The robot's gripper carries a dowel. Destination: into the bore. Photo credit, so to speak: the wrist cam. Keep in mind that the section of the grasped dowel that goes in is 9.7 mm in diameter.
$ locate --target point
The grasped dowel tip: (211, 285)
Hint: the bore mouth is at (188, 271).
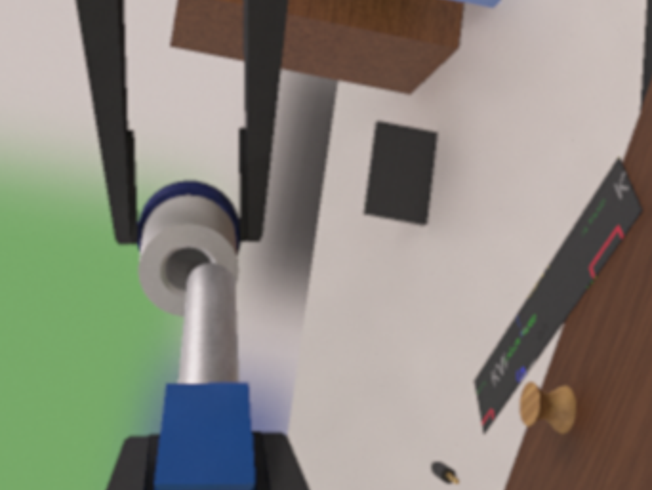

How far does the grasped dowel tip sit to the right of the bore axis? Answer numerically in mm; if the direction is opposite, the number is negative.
5
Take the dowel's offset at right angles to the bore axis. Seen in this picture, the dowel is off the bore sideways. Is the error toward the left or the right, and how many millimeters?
Toward the right, 5 mm
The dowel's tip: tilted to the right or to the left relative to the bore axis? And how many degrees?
Right, 2°
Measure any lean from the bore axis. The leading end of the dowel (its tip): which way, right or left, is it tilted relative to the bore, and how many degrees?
Right, 2°
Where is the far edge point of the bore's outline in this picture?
(189, 293)
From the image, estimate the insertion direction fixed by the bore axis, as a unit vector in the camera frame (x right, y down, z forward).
[-0.02, -0.30, 0.95]
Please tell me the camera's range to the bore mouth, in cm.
18.3 cm
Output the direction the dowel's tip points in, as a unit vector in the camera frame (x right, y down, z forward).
[0.01, -0.31, 0.95]
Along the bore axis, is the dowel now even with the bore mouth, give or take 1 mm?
No
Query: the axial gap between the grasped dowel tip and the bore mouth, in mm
7 mm
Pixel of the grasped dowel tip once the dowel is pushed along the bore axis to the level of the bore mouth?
(210, 271)
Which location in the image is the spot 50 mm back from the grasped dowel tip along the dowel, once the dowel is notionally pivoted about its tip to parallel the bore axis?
(217, 429)
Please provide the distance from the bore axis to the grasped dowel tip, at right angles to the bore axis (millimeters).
5 mm
